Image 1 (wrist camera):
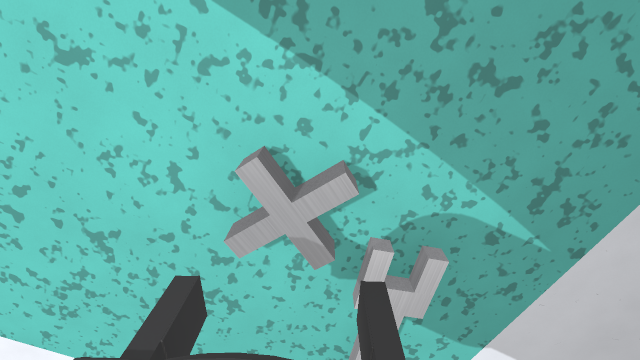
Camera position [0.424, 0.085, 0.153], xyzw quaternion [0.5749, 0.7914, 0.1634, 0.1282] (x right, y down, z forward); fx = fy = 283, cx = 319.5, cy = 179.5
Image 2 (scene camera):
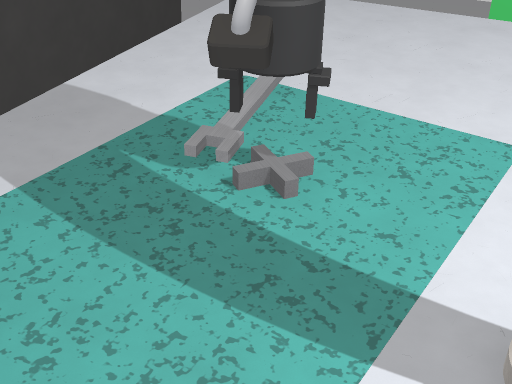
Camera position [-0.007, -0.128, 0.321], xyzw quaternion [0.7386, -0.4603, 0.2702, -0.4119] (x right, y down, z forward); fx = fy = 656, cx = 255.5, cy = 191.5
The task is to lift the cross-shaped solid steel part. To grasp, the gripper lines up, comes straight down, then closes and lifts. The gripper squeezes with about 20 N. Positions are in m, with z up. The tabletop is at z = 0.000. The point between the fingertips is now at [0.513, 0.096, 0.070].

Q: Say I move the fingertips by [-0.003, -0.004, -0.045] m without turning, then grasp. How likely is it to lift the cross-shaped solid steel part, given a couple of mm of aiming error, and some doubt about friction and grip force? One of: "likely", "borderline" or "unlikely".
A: unlikely

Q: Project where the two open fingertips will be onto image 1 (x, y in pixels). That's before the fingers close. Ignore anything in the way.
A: [230, 224] and [345, 228]
